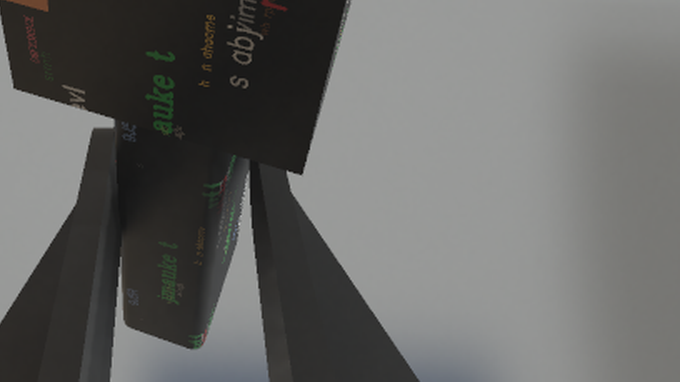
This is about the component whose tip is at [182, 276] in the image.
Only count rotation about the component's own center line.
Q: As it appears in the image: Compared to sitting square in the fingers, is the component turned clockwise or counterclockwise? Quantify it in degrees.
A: 20 deg clockwise

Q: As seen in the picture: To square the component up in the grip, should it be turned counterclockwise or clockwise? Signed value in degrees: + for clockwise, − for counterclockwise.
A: -20
